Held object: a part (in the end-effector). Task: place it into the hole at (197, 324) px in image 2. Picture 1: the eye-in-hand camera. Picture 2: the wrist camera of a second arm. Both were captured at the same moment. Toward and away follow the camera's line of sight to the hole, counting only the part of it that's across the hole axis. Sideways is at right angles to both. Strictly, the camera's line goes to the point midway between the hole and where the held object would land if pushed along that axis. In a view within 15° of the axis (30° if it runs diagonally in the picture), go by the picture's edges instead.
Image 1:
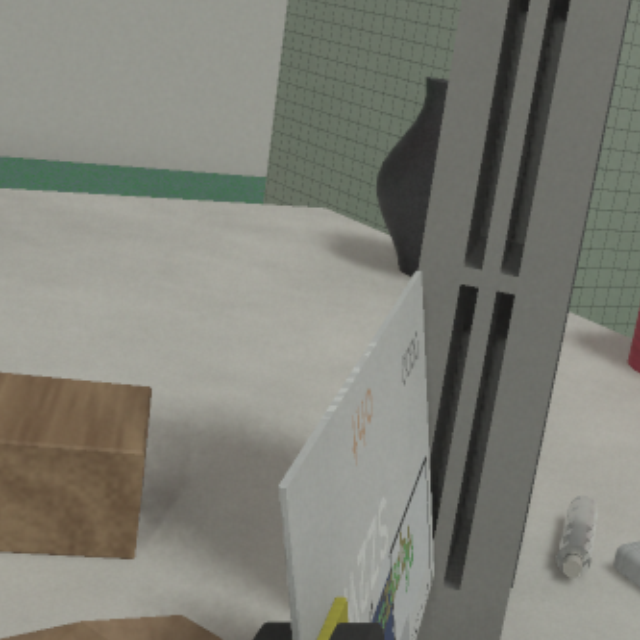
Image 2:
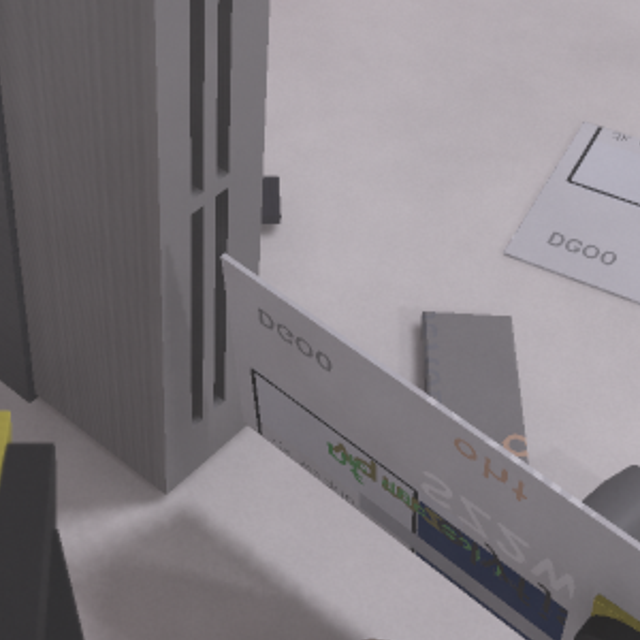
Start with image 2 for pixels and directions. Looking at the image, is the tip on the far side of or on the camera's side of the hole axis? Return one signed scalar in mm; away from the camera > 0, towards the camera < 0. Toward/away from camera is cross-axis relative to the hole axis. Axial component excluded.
-5.6
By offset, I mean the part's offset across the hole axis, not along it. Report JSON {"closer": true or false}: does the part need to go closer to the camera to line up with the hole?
{"closer": false}
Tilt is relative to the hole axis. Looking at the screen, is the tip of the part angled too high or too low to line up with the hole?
Too high
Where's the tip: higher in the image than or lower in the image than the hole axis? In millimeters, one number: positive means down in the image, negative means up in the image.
-0.8
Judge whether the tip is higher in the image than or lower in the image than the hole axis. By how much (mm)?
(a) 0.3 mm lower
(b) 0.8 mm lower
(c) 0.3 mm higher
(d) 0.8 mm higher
d
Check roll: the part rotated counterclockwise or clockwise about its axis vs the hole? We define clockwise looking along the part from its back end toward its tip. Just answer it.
counterclockwise
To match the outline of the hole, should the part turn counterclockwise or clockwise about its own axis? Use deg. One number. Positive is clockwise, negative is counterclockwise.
11
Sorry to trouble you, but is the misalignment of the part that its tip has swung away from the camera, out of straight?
No
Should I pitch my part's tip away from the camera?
Yes.
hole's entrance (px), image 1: (442, 440)
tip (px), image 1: (425, 429)
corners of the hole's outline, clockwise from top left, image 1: (460, 283), (478, 287), (426, 584), (408, 580)
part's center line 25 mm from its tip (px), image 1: (402, 489)
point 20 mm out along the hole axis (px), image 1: (429, 479)
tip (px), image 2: (234, 343)
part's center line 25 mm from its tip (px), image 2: (347, 427)
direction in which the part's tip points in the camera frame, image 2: [-0.69, -0.50, 0.53]
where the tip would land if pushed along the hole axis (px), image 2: (187, 312)
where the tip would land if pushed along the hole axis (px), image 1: (433, 410)
